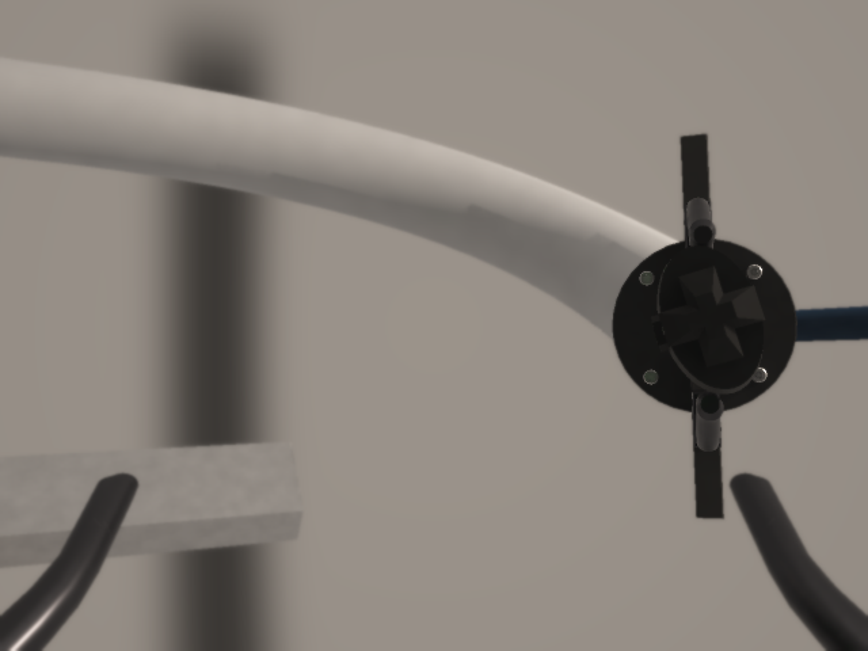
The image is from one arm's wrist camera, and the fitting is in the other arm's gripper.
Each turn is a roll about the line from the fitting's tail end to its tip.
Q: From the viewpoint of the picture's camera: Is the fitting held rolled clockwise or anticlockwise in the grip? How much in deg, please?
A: anticlockwise, 15°

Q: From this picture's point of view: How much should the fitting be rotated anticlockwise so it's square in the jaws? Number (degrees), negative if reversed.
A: -15

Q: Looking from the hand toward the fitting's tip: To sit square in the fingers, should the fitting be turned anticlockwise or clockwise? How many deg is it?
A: anticlockwise, 15°
